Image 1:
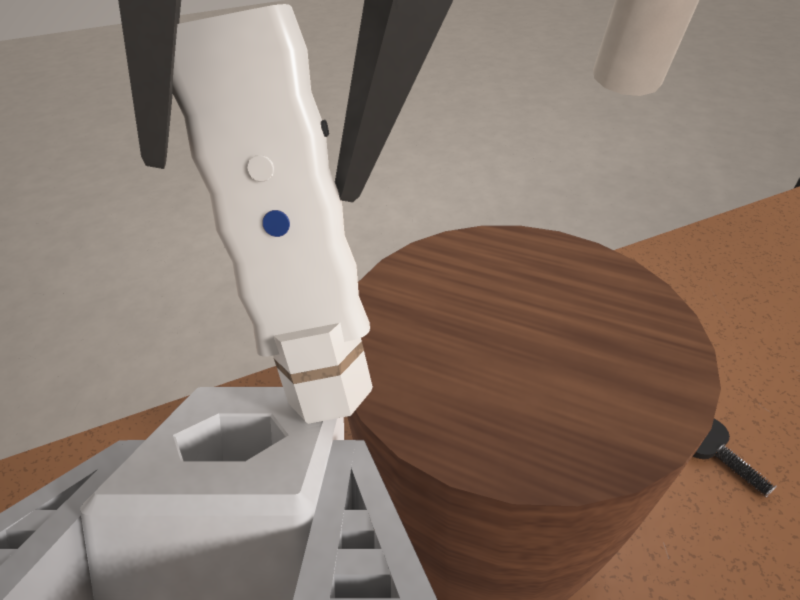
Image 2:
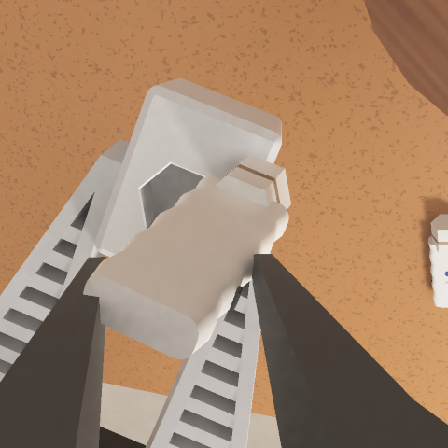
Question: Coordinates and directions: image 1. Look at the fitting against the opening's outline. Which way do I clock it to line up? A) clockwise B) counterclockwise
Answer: A
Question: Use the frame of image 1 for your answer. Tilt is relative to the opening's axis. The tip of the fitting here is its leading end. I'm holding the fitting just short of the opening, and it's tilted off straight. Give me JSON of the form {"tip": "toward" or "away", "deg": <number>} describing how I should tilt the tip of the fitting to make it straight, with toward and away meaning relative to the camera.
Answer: {"tip": "toward", "deg": 9}
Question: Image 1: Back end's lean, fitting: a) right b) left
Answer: b
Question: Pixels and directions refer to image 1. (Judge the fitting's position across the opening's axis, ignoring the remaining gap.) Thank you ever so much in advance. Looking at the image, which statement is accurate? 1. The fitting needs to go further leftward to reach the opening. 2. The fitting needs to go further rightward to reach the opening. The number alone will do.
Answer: 1
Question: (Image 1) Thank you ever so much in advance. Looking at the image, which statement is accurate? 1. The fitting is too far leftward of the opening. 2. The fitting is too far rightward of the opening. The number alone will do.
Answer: 2
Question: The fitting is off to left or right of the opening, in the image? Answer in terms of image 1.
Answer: Right
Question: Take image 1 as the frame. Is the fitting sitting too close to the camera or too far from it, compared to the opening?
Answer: Too far
